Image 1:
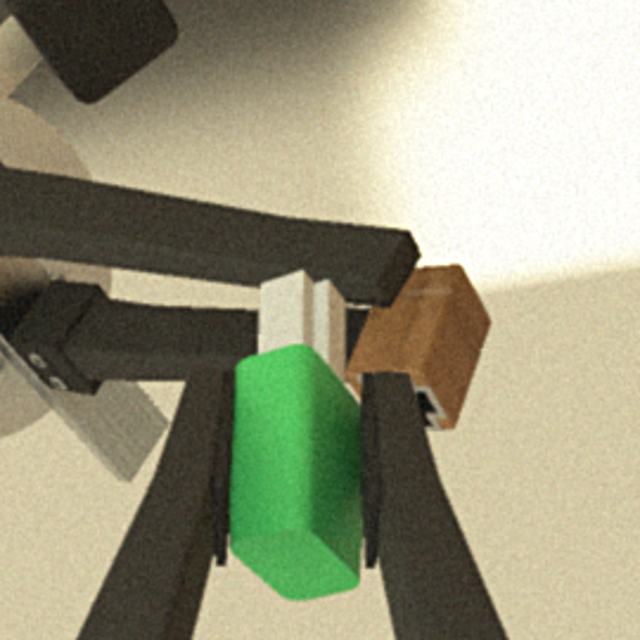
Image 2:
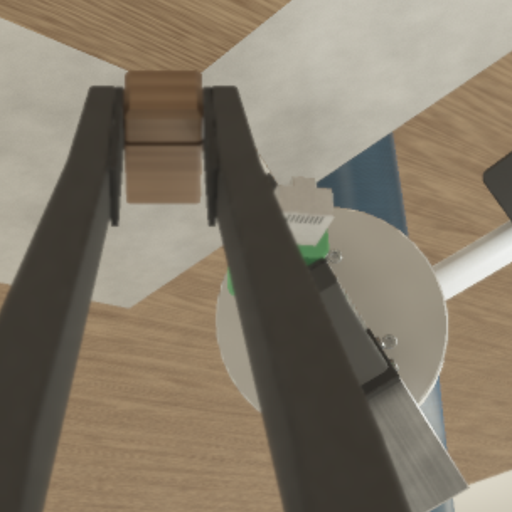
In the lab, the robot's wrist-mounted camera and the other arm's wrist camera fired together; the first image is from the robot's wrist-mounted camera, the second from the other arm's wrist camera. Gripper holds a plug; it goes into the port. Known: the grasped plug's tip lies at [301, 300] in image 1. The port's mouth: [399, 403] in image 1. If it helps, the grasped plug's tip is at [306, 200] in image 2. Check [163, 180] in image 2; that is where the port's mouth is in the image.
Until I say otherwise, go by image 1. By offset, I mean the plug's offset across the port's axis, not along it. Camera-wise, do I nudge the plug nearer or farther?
farther
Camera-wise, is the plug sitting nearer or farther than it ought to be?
nearer
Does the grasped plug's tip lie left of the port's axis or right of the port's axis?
Left
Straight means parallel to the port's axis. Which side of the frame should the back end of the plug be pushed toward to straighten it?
Left
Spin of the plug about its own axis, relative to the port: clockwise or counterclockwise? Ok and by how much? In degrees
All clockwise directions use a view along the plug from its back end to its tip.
0°
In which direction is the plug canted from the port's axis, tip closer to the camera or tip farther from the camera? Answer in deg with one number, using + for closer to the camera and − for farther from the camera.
-5
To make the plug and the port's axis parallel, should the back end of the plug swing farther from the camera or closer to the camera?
Farther
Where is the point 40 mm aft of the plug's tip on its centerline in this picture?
[296, 547]
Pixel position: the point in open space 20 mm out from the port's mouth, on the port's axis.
[360, 507]
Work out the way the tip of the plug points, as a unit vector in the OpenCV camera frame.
[0.01, -0.83, 0.56]
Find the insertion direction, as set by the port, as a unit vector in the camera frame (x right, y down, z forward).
[0.33, -0.80, 0.51]
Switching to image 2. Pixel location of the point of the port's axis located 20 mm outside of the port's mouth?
[163, 244]
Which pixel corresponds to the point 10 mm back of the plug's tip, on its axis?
[294, 220]
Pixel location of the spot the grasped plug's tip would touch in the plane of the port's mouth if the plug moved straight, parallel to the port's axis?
[308, 182]
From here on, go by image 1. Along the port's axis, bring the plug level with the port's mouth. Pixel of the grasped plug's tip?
[313, 273]
